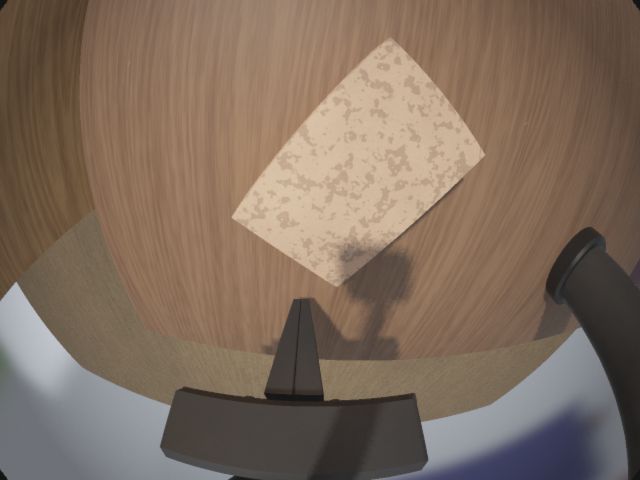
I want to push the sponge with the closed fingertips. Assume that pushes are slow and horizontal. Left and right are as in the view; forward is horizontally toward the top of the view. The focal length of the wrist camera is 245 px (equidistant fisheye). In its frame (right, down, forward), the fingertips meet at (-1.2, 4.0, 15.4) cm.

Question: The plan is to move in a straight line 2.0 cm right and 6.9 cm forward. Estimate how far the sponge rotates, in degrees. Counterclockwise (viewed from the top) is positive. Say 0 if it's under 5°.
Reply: 0

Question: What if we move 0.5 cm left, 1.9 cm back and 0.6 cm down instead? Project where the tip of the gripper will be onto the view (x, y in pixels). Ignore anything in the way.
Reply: (296, 313)
